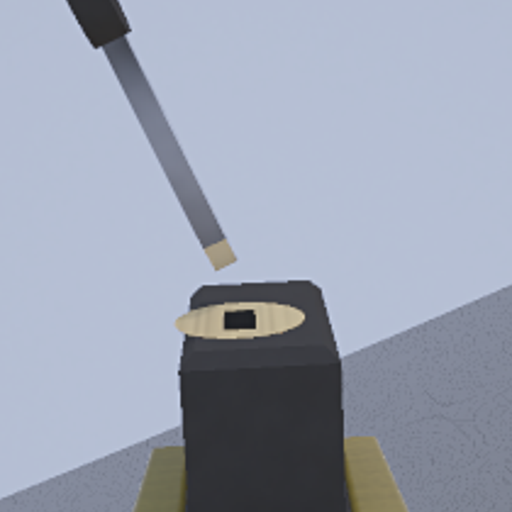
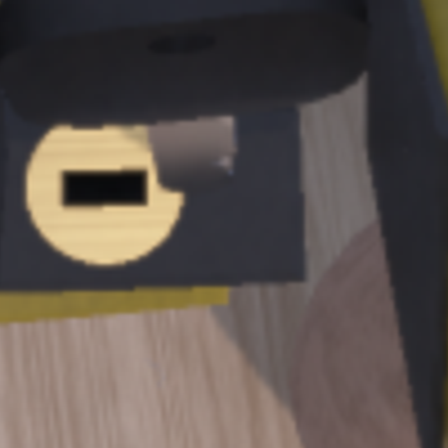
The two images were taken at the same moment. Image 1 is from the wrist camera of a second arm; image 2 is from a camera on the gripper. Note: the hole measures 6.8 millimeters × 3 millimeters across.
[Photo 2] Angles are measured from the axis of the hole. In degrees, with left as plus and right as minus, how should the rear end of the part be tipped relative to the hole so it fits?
-2.4°
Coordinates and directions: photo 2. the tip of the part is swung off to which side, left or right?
right
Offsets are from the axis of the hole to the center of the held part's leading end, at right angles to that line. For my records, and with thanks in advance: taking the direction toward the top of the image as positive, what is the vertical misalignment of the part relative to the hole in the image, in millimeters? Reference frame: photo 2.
+1.4 mm
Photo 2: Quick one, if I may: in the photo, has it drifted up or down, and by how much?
Up, 1.4 mm
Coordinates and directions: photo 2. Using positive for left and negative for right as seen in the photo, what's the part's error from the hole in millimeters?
-7.5 mm
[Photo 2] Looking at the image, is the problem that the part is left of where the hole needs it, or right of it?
It's right of it.
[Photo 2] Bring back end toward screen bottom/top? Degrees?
Toward screen bottom, 22.6°
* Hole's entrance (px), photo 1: (239,320)
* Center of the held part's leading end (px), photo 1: (226,264)
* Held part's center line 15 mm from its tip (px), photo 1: (158,129)
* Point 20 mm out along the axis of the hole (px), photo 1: (227,106)
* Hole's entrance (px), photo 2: (104,188)
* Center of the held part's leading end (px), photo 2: (200,178)
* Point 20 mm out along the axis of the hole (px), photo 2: (95,237)
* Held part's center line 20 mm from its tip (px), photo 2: (191,113)
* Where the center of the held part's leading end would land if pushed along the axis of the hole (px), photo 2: (199,171)
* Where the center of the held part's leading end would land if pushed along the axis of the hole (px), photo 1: (228,300)
